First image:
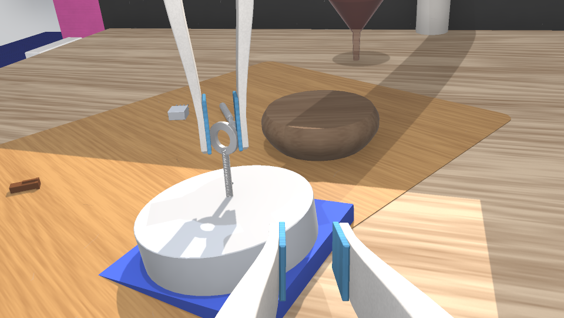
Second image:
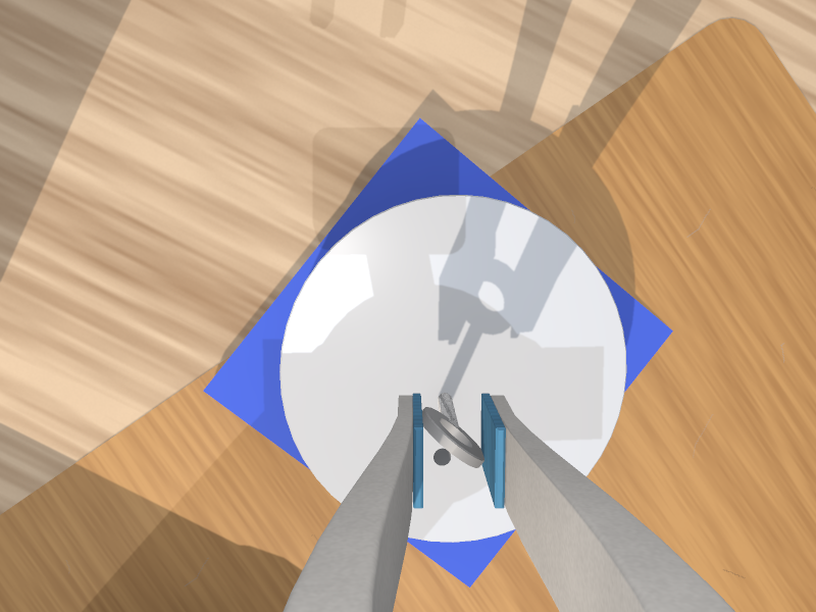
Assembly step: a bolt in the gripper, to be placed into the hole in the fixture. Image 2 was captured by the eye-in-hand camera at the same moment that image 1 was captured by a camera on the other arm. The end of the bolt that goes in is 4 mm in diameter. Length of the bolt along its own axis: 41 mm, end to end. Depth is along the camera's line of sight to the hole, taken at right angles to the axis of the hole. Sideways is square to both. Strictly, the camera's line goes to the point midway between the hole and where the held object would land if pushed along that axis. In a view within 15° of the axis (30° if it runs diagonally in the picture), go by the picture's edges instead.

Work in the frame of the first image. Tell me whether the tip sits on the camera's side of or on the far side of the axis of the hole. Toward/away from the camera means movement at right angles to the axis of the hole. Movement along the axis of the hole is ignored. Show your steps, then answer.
The first image: tip at (229, 195), hole at (229, 183)
The second image: tip at (444, 399), hole at (442, 457)
Let g be the gap along the axis, d the offset away from the first image's camera, and s the offset to the right in the first image
s ≈ -1.2 mm
In the first image it looks -6.3 mm out along the axis: 0.91 g + 0.42 d = -6.3
In the second image it looks -12.8 mm out along the axis: 0.32 g + 0.86 d - 0.4 s = -12.8
Solving: g = 0.2 mm, d = -15.5 mm
Answer: Camera's side
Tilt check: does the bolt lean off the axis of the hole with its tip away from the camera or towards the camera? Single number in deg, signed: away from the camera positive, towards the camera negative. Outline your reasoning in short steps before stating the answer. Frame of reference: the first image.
Tip at (229, 195)
30 mm back along its center line: (224, 142)
If it were straight, that would be at (218, 144)
The difference has a component of 0.7 px away from the camera
At about 0.67 px/mm, that's 0.7 / 0.67 = 1.0 mm
Its rear end leans asin(1.0 / 30) = 2° that way, so its tip points towards the camera
Answer: -2
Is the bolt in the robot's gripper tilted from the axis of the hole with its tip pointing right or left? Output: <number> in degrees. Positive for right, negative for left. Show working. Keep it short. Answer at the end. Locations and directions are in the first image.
Tip at (229, 195)
30 mm back along its center line: (224, 142)
If it were straight, that would be at (218, 144)
The difference has a component of 6.3 px right
At about 1.97 px/mm, that's 6.3 / 1.97 = 3.2 mm
Its rear end leans asin(3.2 / 30) = 6° that way, so its tip points left
Answer: -6
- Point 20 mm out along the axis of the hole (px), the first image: (222, 151)
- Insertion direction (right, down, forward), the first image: [0.16, 0.90, 0.40]
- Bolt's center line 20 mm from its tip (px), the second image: (448, 420)
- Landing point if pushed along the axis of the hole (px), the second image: (444, 399)
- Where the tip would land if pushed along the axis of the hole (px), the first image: (229, 196)
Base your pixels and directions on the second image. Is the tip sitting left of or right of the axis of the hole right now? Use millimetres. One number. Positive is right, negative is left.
8.6
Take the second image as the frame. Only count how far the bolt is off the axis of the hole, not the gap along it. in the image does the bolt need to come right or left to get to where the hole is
left
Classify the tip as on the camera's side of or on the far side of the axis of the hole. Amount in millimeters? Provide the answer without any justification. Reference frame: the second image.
13.1 mm to the camera's side
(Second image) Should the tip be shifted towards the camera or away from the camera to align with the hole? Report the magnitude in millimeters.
13.1 mm away
